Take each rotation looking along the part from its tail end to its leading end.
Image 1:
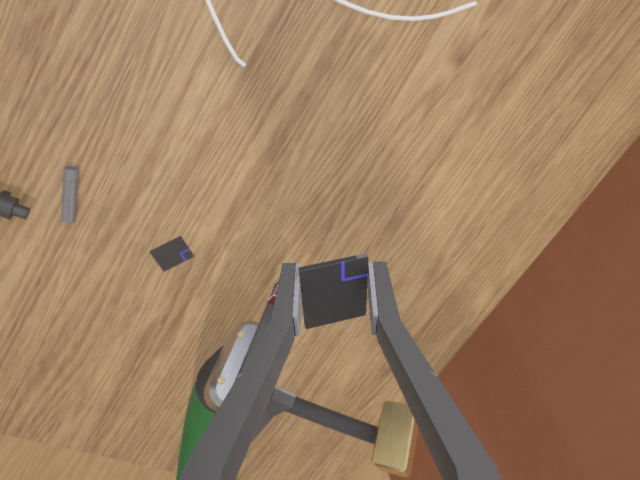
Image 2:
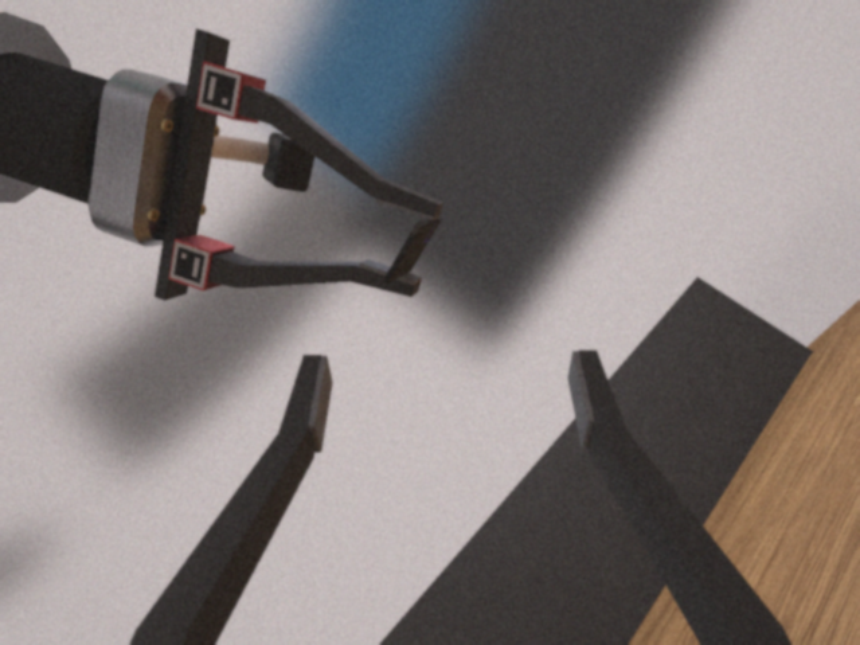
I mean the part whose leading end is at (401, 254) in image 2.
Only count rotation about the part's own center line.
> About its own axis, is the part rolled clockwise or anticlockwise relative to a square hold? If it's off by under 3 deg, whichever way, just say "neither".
Anticlockwise
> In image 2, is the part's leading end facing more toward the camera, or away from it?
Toward
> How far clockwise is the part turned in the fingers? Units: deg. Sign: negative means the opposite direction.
-15
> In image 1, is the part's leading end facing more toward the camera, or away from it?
Away
